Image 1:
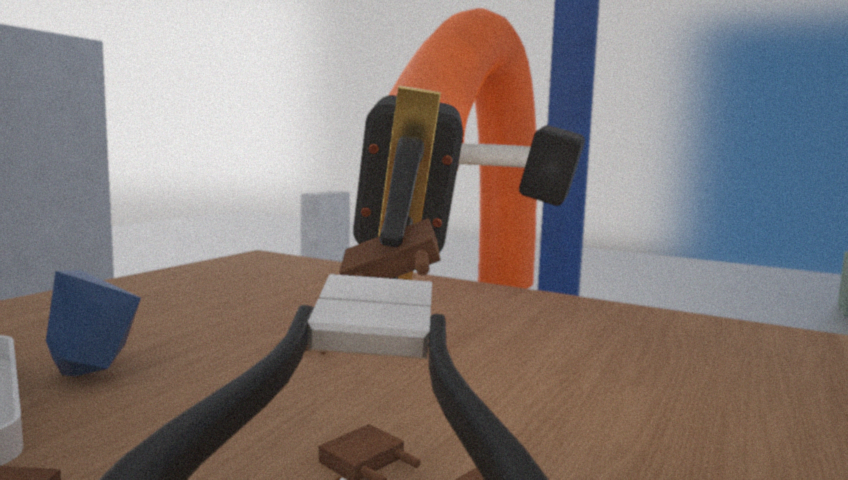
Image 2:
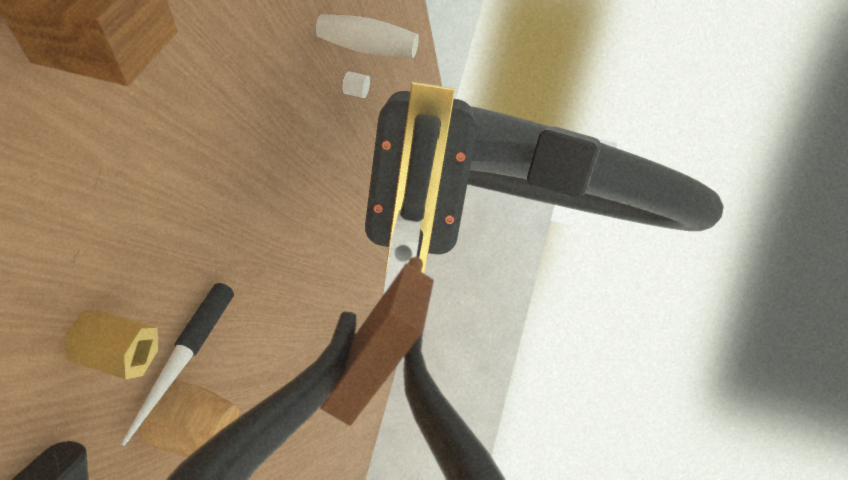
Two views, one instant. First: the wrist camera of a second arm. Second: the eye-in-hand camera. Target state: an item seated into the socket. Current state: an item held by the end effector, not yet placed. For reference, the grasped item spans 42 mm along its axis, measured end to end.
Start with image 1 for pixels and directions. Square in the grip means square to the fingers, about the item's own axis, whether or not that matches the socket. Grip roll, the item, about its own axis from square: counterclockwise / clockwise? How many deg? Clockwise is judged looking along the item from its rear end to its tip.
29° clockwise

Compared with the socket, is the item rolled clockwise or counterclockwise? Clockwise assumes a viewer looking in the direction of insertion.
Clockwise

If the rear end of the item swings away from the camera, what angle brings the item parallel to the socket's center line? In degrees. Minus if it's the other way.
-4

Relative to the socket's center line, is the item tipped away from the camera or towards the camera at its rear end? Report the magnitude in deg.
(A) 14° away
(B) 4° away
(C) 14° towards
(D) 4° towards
B

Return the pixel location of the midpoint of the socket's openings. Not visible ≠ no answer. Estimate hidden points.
(380, 290)

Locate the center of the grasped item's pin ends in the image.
(389, 282)

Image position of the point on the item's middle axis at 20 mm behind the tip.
(390, 262)

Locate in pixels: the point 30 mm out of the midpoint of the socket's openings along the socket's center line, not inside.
(388, 255)

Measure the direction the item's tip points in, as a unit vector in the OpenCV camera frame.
[0.04, 0.27, -0.96]

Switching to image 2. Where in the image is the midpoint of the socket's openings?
(397, 287)

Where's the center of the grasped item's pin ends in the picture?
(395, 290)

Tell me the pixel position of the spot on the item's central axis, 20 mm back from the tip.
(384, 324)

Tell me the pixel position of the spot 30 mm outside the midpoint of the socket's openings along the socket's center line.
(389, 332)

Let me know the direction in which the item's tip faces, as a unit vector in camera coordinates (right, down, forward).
[0.11, -0.37, 0.92]

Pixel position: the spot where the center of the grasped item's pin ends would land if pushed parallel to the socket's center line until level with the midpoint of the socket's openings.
(397, 280)

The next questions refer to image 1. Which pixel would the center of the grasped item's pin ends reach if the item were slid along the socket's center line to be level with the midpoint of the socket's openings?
(387, 292)
